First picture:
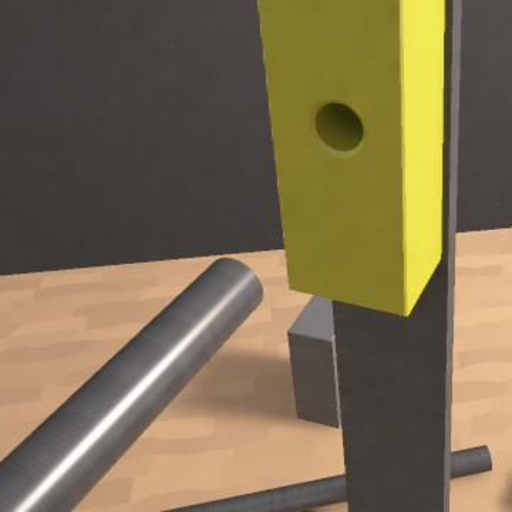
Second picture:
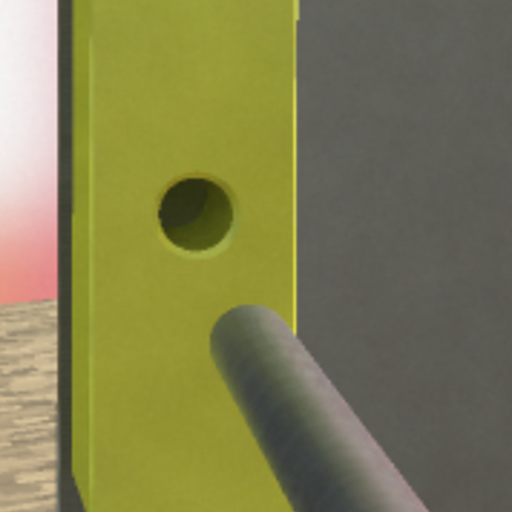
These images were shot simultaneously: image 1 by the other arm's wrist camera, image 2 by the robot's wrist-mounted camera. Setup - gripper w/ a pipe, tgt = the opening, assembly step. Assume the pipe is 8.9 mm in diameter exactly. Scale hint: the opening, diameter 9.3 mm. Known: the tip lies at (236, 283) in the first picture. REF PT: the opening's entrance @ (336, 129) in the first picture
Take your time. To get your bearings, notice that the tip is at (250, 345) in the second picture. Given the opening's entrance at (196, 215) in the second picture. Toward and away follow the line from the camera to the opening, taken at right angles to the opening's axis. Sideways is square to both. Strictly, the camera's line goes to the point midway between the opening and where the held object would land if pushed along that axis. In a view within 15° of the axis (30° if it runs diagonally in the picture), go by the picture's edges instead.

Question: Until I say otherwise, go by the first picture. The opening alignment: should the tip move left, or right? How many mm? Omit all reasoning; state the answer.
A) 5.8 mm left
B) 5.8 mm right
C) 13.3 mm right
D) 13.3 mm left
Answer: A
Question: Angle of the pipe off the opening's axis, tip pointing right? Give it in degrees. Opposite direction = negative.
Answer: +1
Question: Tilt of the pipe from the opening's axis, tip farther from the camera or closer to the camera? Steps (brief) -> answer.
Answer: If it were straight, the pipe would be seen about 50° from end-on
It's seen about 52° from end-on
Its tail end leans 52 - 50 = 2° farther from the camera, so its tip points closer to the camera
Answer: closer
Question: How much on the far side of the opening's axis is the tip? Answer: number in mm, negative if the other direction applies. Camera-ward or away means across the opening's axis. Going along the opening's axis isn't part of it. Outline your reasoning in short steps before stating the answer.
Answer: The first picture: tip at (236, 283), opening at (336, 129)
The second picture: tip at (250, 345), opening at (196, 215)
Let g be the gap along the axis, d the offset away from the first picture's camera, and s the offset to the right in the first picture
s ≈ 5.8 mm
In the first picture it looks 25.4 mm out along the axis: 0.59 g + 0.81 d - 0.03 s = 25.4
In the second picture it looks 6.4 mm across the axis (down is positive): 1.0 d - 0.01 s = 6.4
Solving: g = 34.5 mm, d = 6.5 mm
Answer: +6.5
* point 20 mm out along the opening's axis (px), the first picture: (280, 182)
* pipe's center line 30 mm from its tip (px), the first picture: (79, 443)
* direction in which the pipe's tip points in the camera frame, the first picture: [0.37, -0.46, 0.80]
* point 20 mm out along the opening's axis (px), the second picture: (226, 242)
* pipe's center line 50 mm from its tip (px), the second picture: (346, 493)
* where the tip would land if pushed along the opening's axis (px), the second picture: (197, 284)
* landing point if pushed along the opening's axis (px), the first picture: (339, 173)
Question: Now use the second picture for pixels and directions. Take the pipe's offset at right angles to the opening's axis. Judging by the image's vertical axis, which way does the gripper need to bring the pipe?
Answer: Up
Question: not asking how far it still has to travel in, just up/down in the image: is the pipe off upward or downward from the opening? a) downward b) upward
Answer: a
